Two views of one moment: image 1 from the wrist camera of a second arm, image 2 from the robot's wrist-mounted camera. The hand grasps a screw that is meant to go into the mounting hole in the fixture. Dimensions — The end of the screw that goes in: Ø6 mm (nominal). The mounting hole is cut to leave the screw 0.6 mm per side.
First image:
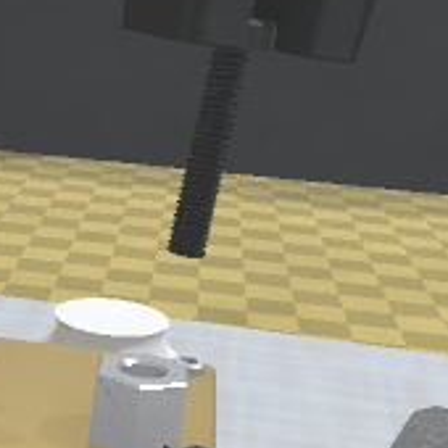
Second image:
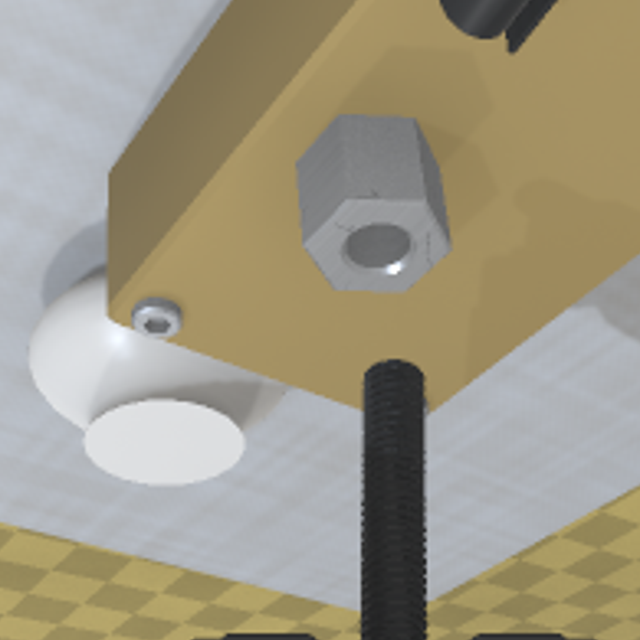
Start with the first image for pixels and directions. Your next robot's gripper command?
Tilt the screw's tail end 5° to the left and 3° nearer to the camera, pivoting on its tip. Shift the screw 4.1 mm to the left and 4.6 mm further from the camera. Then push it straight in.
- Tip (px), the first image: [185, 253]
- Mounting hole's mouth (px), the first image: [143, 368]
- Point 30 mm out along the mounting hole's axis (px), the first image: [166, 186]
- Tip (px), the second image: [393, 376]
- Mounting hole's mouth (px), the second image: [378, 250]
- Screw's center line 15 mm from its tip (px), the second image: [393, 512]
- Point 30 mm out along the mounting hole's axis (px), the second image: [406, 487]
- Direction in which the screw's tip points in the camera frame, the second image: [0.00, -0.90, 0.44]
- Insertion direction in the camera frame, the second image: [-0.10, -0.90, 0.43]
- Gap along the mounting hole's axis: 21.1 mm
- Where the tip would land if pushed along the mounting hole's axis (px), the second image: [374, 210]
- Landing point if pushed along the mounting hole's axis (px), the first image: [167, 382]
